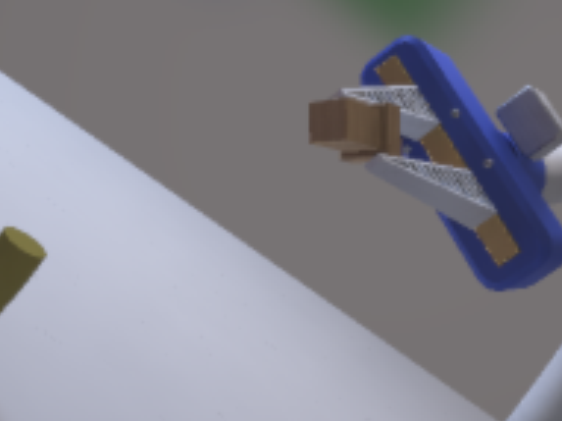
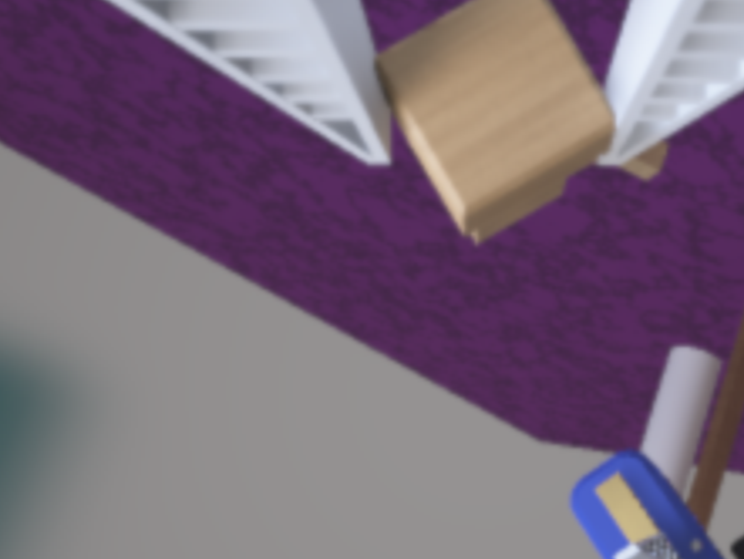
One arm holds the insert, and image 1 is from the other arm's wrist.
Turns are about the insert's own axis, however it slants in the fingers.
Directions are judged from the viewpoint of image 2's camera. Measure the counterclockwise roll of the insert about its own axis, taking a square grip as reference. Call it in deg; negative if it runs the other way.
31
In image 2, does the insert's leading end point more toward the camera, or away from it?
away
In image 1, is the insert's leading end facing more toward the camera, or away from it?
toward
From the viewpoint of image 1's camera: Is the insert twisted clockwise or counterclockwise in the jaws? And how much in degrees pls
clockwise, 31°
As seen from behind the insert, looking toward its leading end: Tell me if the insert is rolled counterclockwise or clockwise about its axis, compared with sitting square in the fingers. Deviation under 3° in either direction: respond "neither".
counterclockwise
